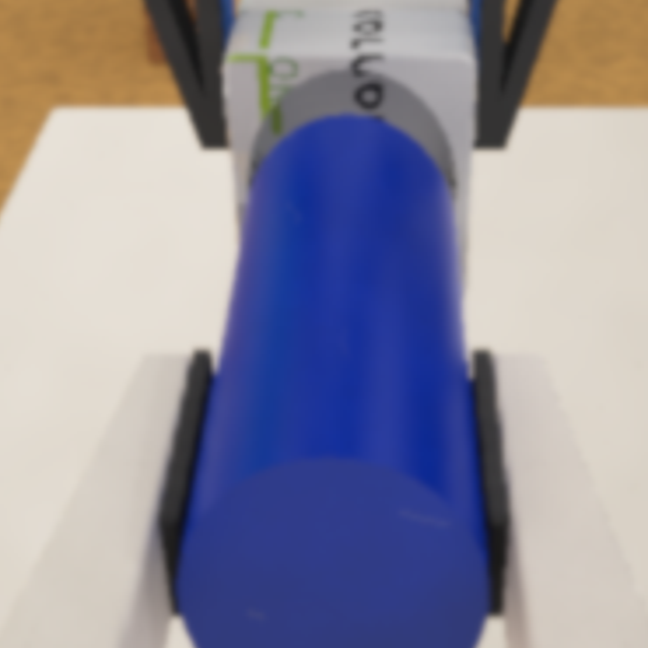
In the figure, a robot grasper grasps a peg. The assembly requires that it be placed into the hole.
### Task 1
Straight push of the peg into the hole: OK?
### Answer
Yes. It's lined up and straight, so slide it straight in.
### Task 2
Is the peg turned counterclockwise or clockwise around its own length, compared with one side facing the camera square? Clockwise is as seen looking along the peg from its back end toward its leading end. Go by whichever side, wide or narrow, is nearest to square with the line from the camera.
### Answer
counterclockwise
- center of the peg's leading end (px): [350, 236]
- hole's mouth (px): [352, 191]
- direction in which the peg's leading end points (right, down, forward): [0.00, -0.51, 0.86]
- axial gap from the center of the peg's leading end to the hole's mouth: 10.5 mm
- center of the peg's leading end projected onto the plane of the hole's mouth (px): [352, 191]
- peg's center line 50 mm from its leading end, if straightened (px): [336, 554]
